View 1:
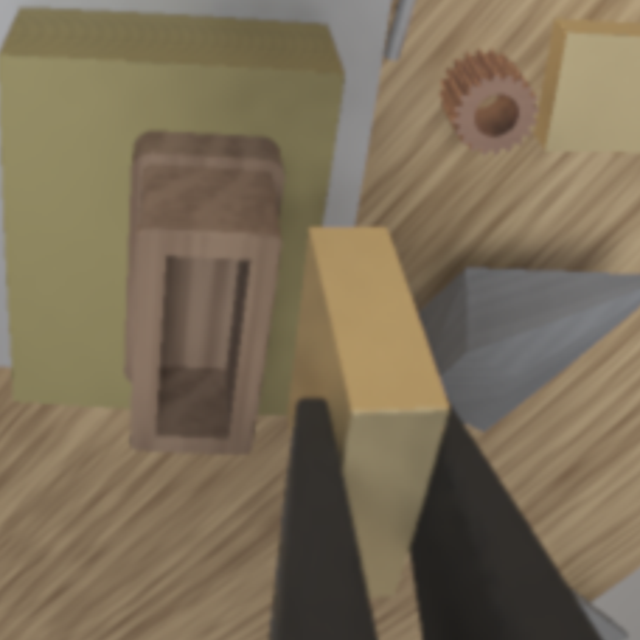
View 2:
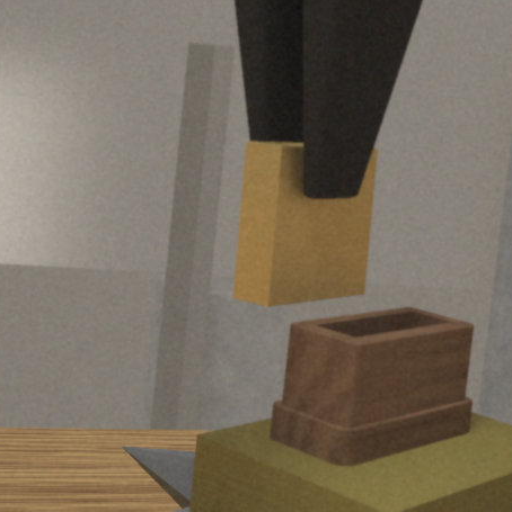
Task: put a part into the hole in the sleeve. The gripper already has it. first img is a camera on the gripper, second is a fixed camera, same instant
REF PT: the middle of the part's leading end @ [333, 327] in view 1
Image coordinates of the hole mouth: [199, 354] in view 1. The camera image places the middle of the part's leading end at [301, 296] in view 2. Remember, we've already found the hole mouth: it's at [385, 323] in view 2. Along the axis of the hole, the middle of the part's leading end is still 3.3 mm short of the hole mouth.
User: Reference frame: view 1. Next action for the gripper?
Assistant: Twist the part 2° clockwise, as seen from its back end. Move the part 21.6 mm left and 5.7 mm away from the camera. Then guide it straight in.

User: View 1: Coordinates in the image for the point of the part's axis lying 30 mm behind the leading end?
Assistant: [366, 469]

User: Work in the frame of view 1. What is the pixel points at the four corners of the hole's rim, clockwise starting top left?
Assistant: [165, 255], [251, 259], [228, 439], [155, 435]

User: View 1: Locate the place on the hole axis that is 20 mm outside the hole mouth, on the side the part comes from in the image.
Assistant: [200, 443]

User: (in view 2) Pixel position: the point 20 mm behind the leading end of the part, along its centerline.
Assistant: [308, 217]

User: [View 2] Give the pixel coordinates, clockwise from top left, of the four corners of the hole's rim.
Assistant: [314, 325], [412, 311], [452, 322], [355, 337]

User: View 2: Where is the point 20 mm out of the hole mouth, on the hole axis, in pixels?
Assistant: [395, 243]

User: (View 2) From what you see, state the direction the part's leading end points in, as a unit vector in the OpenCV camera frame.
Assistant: [-0.09, 0.99, 0.07]

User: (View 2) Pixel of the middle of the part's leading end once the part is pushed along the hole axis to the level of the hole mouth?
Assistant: [299, 309]

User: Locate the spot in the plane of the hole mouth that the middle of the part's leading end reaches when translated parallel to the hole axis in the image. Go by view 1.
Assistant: [331, 314]

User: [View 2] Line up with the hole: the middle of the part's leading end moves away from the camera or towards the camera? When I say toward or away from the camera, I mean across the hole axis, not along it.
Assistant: towards

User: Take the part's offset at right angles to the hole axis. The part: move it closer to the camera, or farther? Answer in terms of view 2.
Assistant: Closer

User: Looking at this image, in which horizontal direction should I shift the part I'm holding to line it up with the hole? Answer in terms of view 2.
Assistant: To the right.
